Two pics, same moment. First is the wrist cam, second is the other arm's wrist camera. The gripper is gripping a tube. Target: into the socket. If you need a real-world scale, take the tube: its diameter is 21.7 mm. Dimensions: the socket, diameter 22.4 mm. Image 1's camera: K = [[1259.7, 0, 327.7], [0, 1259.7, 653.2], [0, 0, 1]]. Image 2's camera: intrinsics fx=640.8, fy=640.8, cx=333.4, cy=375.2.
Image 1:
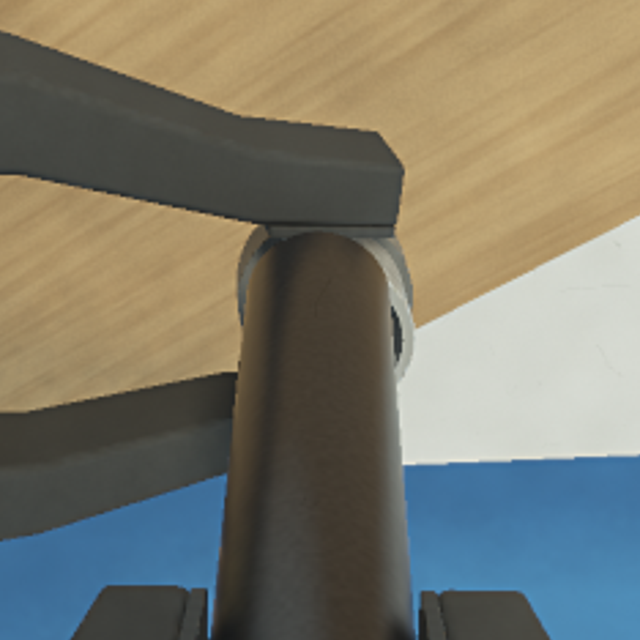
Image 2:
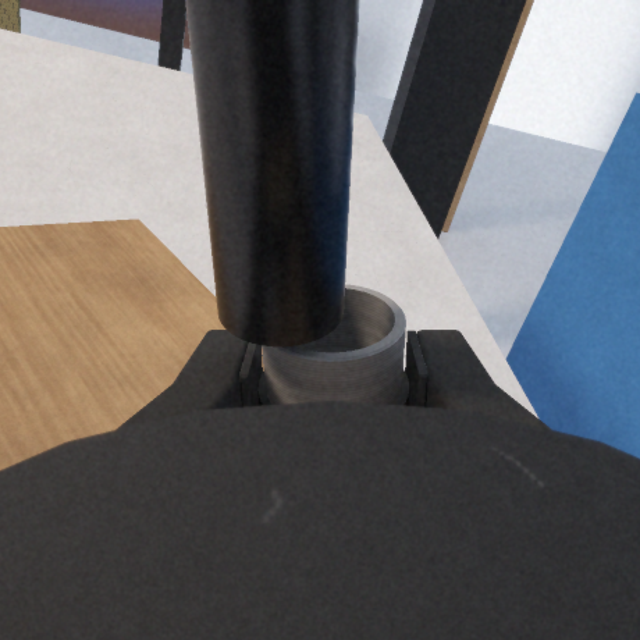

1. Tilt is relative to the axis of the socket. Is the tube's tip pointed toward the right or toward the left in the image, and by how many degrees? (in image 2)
Toward the left, 2°

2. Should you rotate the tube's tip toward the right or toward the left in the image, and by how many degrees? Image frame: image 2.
Toward the right, 2°

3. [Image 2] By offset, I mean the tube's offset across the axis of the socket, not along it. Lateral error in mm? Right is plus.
-9 mm

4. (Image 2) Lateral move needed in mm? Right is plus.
9 mm

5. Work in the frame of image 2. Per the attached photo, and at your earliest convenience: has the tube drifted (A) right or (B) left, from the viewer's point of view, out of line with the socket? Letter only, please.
B

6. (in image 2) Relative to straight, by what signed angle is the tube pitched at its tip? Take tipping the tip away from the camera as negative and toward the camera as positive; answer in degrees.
-4°

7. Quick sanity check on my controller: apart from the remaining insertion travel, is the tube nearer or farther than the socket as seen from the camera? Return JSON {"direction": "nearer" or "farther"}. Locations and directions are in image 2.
{"direction": "nearer"}

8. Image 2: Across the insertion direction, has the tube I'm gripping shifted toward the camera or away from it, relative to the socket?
It has shifted toward the camera.
